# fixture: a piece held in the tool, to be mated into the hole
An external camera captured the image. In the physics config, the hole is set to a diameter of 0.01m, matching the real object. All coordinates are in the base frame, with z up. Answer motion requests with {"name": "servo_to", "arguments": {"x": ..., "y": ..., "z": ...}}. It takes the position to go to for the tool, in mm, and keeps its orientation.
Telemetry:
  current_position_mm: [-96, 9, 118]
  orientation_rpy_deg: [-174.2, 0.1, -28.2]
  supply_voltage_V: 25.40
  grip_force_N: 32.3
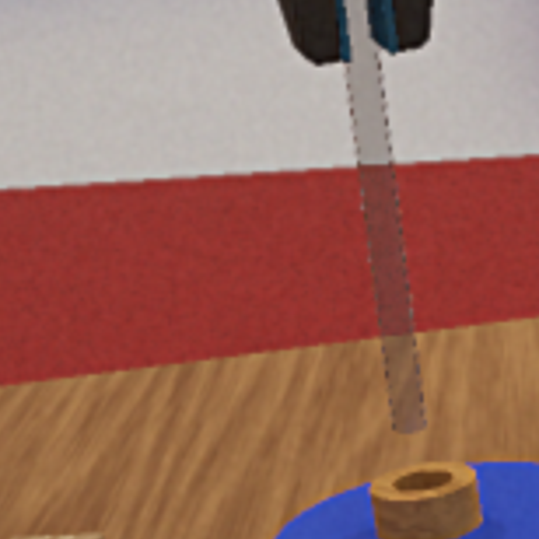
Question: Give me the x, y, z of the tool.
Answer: [-96, 9, 118]

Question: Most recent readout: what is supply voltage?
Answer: 25.40 V

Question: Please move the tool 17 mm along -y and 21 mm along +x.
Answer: {"name": "servo_to", "arguments": {"x": -75, "y": -8, "z": 118}}
